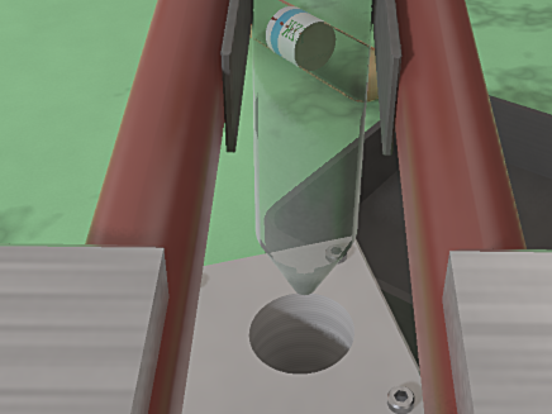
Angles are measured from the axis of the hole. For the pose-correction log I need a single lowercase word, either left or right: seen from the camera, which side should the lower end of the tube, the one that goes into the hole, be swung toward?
right

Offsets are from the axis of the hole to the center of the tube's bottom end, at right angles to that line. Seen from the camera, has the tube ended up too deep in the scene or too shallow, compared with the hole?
Too shallow

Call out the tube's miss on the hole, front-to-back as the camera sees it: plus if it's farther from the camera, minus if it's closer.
-4.7 mm

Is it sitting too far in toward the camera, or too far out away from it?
Too far in toward the camera

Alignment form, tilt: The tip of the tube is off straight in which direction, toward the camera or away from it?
The tip is off straight by 13° away from the camera.

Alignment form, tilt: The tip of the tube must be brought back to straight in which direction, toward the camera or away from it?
The tip must be brought back 13° toward the camera.
